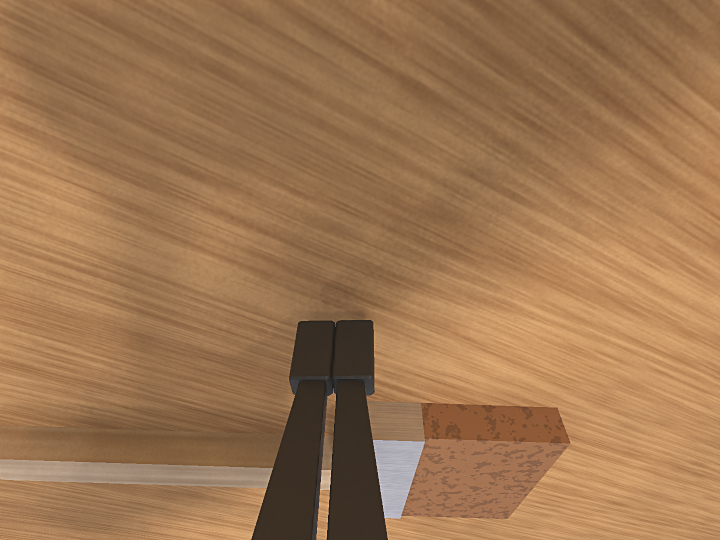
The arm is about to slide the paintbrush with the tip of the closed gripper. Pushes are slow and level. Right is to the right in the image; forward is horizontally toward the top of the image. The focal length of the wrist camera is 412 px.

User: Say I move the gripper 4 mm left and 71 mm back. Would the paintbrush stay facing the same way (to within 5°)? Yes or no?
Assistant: Yes
